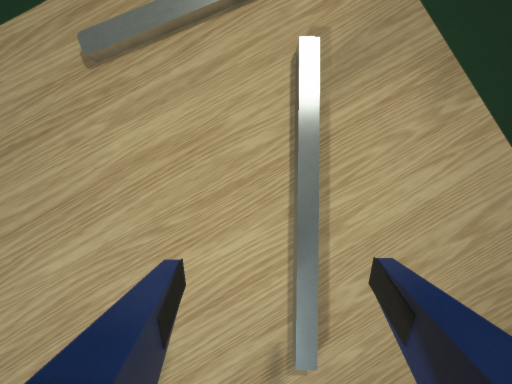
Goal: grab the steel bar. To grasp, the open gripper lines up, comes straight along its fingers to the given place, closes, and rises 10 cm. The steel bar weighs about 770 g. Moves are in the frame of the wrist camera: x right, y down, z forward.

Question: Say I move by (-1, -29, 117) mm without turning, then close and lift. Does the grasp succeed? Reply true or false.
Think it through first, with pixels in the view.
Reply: Open fingertips: (220, 197) and (312, 197)
Their height above the table: 10 mm
Way in: a finger hits the steel bar at (315, 211).
Answer: false
